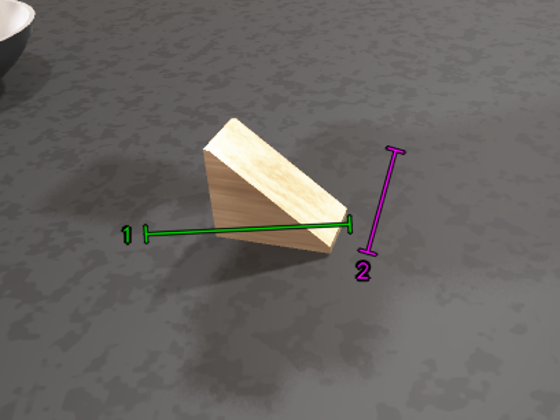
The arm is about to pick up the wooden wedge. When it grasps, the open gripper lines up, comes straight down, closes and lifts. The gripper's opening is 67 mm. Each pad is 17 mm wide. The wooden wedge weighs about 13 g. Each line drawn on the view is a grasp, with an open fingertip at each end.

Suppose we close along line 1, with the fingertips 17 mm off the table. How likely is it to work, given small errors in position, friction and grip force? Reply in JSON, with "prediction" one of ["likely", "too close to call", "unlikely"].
{"prediction": "unlikely"}
